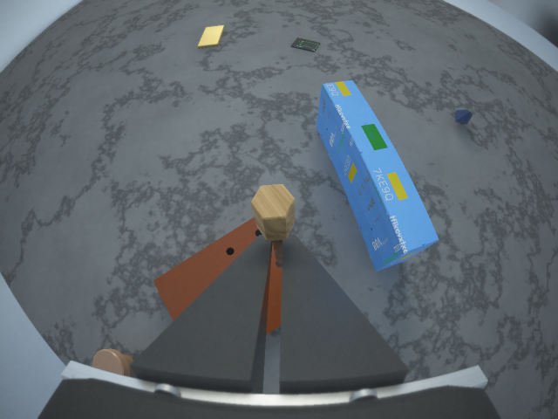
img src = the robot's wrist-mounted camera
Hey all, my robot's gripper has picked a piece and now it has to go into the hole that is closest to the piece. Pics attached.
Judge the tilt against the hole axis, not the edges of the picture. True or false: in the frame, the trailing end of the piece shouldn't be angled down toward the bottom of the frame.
False
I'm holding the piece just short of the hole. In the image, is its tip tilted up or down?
Down
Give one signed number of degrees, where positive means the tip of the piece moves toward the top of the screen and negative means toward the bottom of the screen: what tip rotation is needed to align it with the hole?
4.1
